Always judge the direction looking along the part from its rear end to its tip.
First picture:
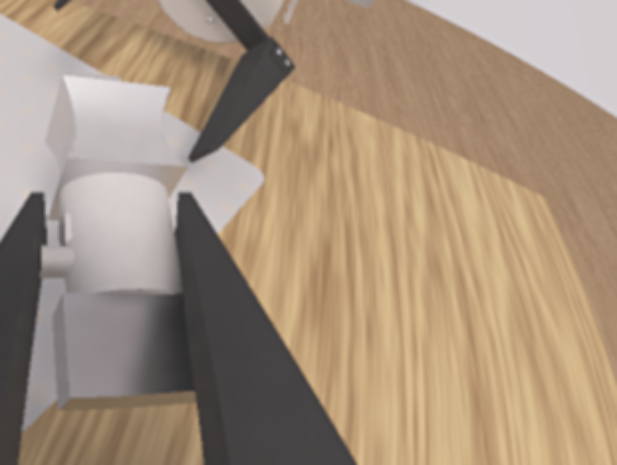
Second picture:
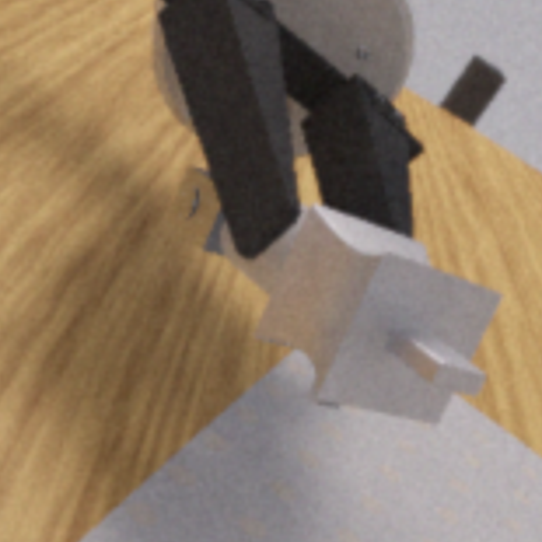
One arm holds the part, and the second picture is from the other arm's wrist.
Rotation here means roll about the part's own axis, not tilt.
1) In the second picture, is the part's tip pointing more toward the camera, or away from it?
toward
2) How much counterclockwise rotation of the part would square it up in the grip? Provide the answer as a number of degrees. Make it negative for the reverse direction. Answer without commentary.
15
